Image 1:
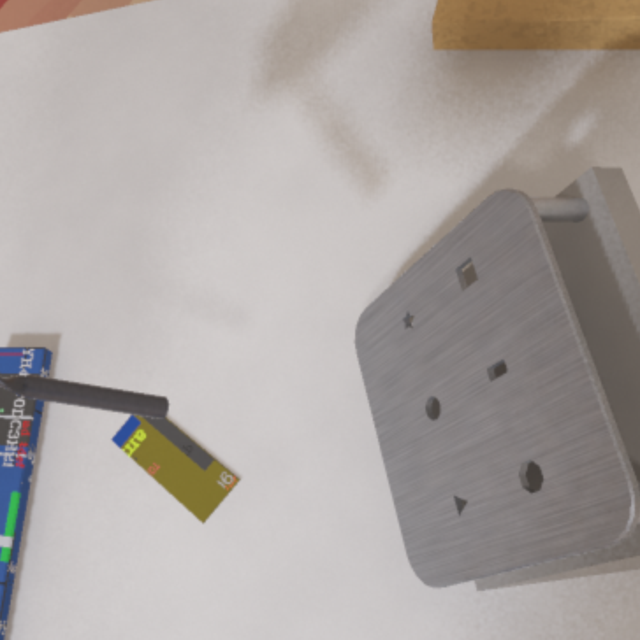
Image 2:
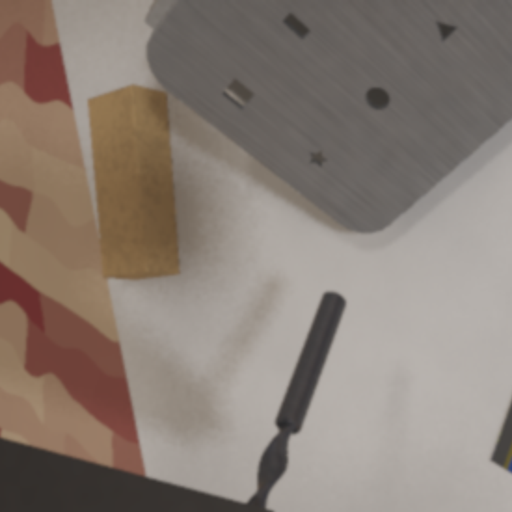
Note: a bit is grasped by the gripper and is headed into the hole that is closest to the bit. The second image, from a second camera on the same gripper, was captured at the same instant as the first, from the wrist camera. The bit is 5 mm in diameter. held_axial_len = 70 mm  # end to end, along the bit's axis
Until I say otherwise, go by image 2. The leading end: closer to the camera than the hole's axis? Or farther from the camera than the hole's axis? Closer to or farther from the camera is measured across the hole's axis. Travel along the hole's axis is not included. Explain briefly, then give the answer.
Image 2: leading end at [335, 298], hole at [377, 98]
Image 1: leading end at [166, 408], hole at [433, 408]
Let g be the gap along the axis, d the offset away from image 2's camera, and s the offset to the right in image 2
s ≈ -1.1 mm
In image 2 it looks 36.8 mm out along the axis: 0.54 g + 0.84 d = 36.8
In image 1 it looks 53.3 mm out along the axis: 0.81 g + 0.44 d + 0.38 s = 53.3
Solving: g = 65.3 mm, d = 1.8 mm
Final answer: farther
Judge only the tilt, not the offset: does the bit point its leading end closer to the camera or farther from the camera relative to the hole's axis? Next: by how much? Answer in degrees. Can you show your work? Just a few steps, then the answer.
Leading end at [335, 298]
30 mm back along its center line: [289, 421]
If it were straight, that would be at [313, 414]
The difference has a component of 13.6 px farther from the camera
At about 3.54 px/mm, that's 13.6 / 3.54 = 3.8 mm
Its rear end leans asin(3.8 / 30) = 7° that way, so its leading end points closer to the camera
Final answer: closer, 7°
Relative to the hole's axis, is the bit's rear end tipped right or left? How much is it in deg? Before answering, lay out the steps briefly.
Leading end at [335, 298]
30 mm back along its center line: [289, 421]
If it were straight, that would be at [313, 414]
The difference has a component of 22.4 px left
At about 5.62 px/mm, that's 22.4 / 5.62 = 4.0 mm
Its rear end leans asin(4.0 / 30) = 8° that way, so its leading end points right
Final answer: left, 8°
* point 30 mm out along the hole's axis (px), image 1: [315, 412]
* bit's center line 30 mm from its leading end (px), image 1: [30, 386]
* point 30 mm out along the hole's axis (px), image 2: [362, 180]
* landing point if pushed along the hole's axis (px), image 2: [371, 105]
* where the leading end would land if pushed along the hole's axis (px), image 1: [430, 399]
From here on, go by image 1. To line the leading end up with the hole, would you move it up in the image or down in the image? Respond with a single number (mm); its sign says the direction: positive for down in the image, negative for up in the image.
2.2
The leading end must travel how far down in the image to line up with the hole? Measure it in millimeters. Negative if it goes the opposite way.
2.2
